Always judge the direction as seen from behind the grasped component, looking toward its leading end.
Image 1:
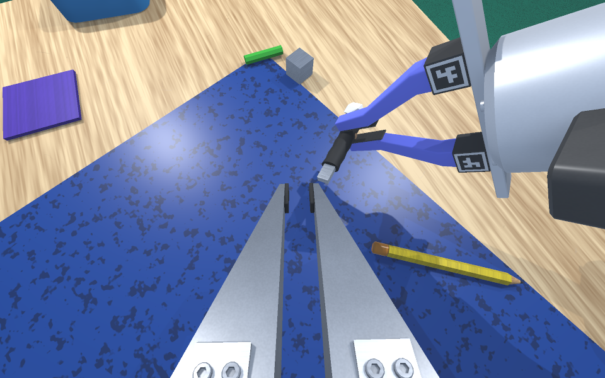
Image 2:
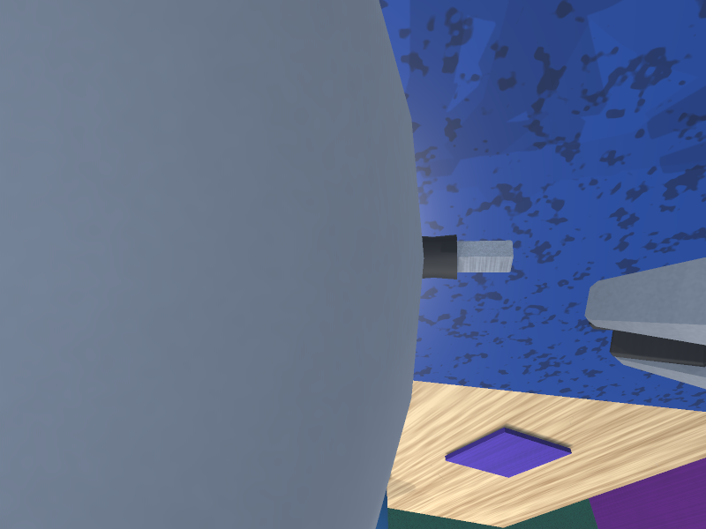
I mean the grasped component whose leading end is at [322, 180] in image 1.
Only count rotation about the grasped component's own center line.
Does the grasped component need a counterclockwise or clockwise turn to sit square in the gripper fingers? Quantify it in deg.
28° clockwise
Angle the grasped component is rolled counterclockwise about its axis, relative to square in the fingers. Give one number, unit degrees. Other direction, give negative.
28
